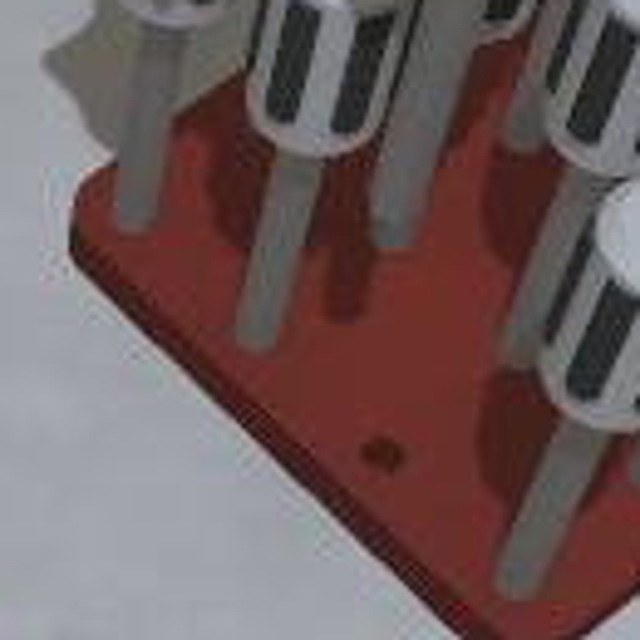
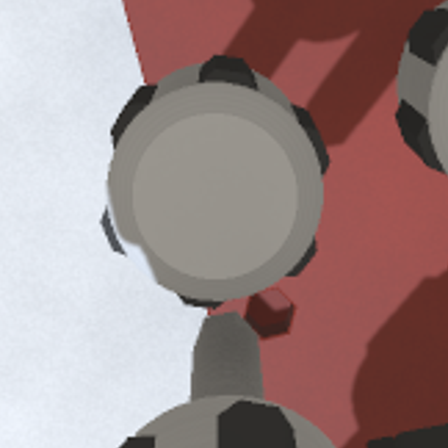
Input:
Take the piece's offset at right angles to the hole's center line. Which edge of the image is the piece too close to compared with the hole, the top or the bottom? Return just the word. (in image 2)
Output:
top

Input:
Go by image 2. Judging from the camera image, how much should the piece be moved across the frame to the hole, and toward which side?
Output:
7.9 mm toward the right

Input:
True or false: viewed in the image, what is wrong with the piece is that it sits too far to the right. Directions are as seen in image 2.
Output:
False

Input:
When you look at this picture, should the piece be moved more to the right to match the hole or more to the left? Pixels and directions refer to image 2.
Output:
right
